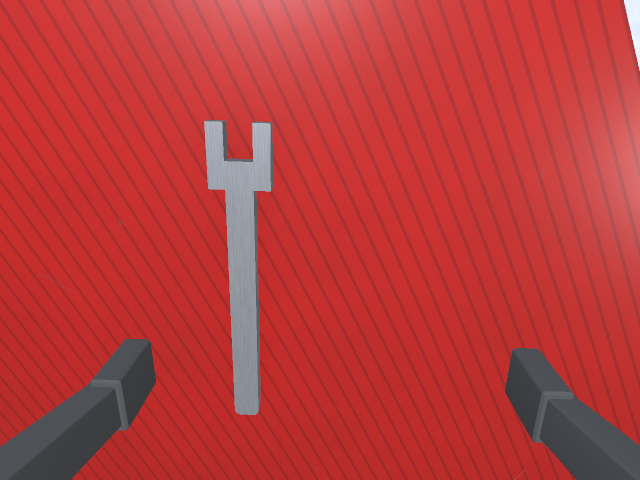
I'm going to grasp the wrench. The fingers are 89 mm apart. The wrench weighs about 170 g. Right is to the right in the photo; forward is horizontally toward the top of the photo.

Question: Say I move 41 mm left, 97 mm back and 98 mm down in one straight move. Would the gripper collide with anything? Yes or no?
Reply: No
